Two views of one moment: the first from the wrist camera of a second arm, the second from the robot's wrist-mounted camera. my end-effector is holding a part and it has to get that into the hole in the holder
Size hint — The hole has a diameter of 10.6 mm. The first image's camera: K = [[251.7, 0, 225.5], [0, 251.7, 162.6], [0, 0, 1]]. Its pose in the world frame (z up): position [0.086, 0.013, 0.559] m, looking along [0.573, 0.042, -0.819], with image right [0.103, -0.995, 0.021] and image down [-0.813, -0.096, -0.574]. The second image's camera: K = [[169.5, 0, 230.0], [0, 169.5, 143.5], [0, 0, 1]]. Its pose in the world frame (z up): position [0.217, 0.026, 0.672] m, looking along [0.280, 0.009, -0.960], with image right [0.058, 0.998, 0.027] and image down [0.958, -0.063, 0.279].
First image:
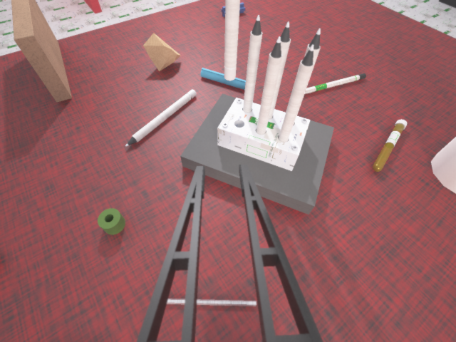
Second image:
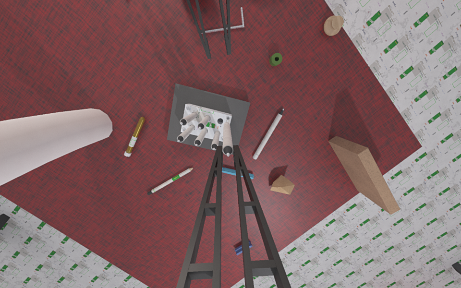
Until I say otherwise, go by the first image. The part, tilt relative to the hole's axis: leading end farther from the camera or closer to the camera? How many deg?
Closer, 2°
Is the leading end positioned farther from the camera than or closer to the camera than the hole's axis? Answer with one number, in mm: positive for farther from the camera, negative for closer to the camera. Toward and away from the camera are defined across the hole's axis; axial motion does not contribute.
-1
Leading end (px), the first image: (229, 78)
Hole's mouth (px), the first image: (239, 123)
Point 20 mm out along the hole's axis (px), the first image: (240, 108)
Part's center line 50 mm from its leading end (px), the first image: (232, 10)
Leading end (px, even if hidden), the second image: (226, 125)
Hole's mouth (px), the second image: (220, 121)
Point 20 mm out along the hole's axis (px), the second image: (219, 123)
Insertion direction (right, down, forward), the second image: [-0.03, -0.28, 0.96]
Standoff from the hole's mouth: 53 mm
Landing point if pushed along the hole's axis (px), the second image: (226, 119)
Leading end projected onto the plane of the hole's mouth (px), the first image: (228, 124)
